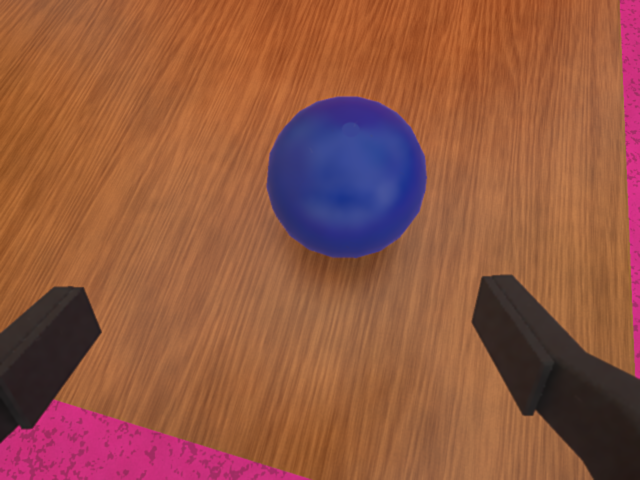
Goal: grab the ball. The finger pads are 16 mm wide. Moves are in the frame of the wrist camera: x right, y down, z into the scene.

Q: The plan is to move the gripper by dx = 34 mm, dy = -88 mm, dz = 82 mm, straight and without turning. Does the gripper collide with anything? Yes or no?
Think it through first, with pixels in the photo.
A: Path of the gripper's tip: [285, 304] to [368, 98]
Height above the table: 77 mm to 32 mm
After 111 mm, the body of the gripper hits the ball at [357, 172].
Answer: Yes
